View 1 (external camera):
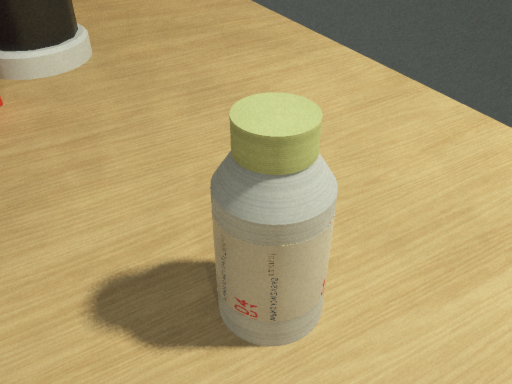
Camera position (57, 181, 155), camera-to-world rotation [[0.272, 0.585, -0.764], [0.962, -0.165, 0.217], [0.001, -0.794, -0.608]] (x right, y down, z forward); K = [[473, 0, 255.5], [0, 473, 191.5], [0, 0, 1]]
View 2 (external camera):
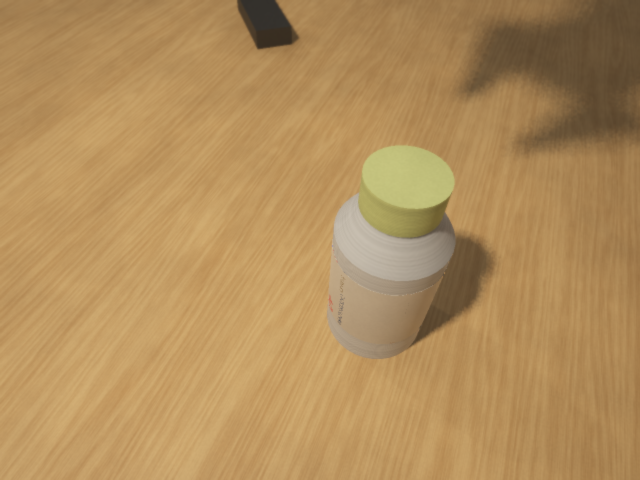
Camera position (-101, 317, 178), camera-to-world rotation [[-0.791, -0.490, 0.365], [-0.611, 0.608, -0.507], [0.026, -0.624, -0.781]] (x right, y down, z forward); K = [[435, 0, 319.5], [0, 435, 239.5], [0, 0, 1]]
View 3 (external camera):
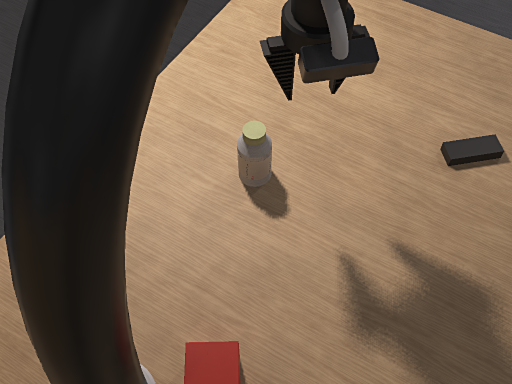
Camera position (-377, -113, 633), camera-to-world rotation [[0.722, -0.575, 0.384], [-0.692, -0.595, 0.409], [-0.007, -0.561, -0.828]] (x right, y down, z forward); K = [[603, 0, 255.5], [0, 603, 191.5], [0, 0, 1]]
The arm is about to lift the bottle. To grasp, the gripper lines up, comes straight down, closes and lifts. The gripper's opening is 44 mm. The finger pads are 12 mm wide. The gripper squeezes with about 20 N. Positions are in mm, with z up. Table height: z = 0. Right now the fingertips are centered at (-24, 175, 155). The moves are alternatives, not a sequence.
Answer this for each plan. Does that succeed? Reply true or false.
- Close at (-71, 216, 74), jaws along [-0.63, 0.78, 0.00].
true
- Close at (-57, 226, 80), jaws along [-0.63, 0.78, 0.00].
true
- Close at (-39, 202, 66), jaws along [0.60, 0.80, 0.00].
false
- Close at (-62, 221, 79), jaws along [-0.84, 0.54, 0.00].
true
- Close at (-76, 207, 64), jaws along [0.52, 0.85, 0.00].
false
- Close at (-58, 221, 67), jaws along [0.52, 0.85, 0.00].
true
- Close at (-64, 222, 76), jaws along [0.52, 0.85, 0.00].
true
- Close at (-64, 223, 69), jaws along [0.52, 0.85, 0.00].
true
